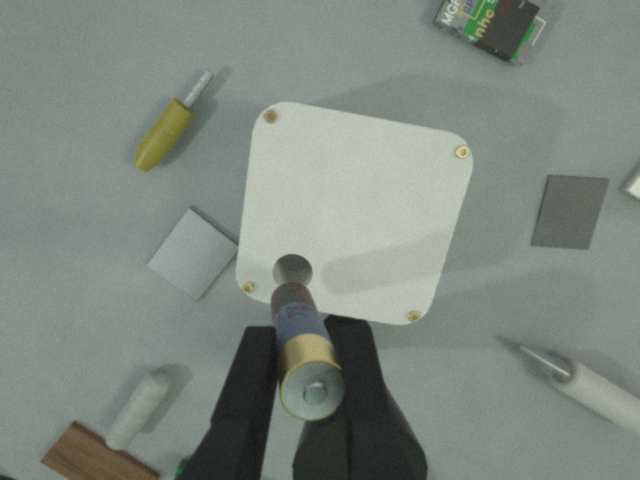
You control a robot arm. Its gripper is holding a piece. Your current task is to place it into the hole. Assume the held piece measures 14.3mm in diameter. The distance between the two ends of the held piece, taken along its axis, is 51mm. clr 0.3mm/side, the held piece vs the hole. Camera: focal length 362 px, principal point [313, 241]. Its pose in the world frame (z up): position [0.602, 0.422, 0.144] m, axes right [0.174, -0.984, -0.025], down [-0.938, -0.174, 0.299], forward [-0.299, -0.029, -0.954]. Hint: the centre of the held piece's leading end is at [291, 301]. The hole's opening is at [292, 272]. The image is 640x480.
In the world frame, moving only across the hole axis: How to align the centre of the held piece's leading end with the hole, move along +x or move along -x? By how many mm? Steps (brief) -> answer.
Move right ≈ -1.5 mm, along [-0.02, -1.00, 0.00]
Move to the far side ≈ -5.0 mm, along [-1.00, 0.02, 0.00]
x: -1.5 × -0.02 + -5.0 × -1.0 = 5.0 mm
=> +x, 5.0 mm
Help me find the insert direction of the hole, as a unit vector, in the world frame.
[0.00, 0.00, -1.00]
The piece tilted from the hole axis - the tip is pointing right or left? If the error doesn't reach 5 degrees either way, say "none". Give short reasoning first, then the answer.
Tip at [291, 301]
50 mm back along its center line: [314, 391]
If it were straight, that would be at [271, 411]
The difference has a component of 38.4 px right
At about 4.82 px/mm, that's 38.4 / 4.82 = 8.0 mm
Its rear end leans asin(8.0 / 50) = 9° that way, so its tip points left
=> left
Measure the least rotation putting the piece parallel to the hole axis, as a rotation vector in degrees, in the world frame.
[-9, -7, 0]
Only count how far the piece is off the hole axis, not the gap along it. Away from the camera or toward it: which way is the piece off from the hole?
away
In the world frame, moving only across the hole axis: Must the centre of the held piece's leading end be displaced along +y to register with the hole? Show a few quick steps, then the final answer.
Move right ≈ -1.5 mm, along [-0.02, -1.00, 0.00]
Move to the far side ≈ -5.0 mm, along [-1.00, 0.02, 0.00]
y: -1.5 × -1.0 + -5.0 × 0.02 = 1.4 mm
=> yes
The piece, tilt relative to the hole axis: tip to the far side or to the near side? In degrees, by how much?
far side, 7 degrees
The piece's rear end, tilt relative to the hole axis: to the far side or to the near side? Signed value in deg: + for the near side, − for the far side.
7
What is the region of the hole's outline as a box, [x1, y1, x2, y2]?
[272, 253, 312, 291]
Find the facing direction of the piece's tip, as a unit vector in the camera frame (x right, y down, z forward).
[-0.16, -0.21, 0.97]
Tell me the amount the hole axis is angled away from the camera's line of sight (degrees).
23 degrees
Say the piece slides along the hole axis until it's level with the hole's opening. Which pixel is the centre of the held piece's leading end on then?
[294, 285]
